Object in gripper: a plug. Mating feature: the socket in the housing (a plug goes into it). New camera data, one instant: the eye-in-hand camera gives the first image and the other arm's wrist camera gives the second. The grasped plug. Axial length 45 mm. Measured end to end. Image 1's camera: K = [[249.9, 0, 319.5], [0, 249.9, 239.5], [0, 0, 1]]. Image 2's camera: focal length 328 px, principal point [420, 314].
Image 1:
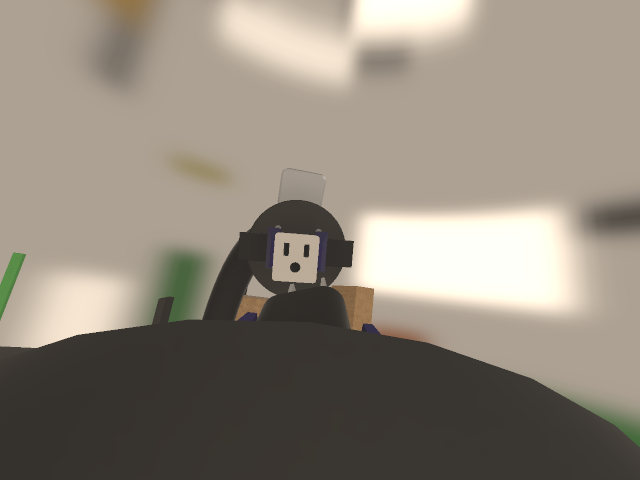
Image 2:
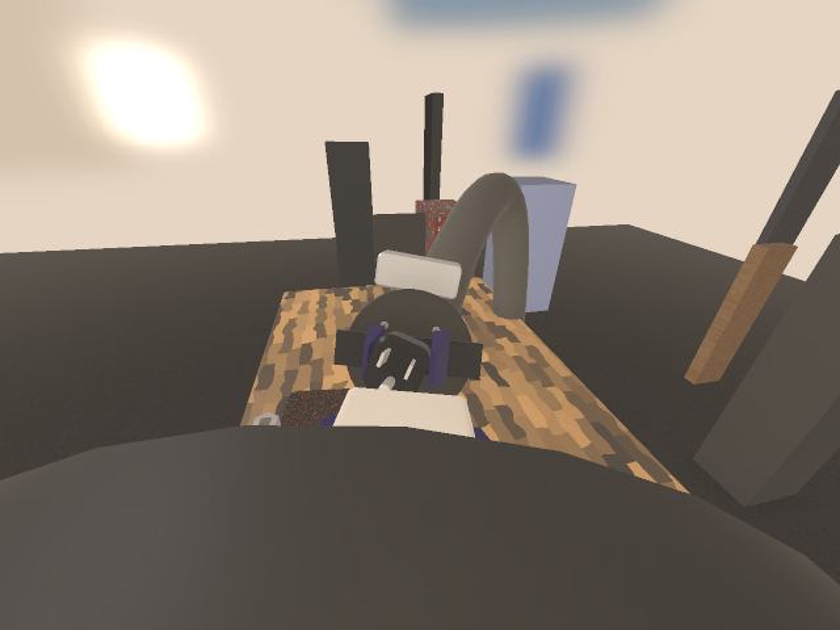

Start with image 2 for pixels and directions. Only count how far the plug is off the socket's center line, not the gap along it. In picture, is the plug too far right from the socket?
No
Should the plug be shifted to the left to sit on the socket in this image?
No
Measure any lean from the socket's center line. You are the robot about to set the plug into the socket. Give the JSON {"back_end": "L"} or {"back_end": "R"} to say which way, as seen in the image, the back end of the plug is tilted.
{"back_end": "R"}
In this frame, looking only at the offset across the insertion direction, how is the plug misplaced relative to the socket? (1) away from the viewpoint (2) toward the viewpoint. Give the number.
1
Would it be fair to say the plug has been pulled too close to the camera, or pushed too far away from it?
pushed
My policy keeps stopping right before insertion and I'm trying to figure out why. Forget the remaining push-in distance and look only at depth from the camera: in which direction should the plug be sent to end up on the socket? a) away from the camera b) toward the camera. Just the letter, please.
b
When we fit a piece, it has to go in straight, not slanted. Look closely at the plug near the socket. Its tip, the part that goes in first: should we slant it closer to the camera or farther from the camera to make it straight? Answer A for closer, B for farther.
B
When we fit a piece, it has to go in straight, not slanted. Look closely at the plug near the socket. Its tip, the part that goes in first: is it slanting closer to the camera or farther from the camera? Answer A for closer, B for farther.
A
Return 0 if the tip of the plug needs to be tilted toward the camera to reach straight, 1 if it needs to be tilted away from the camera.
1
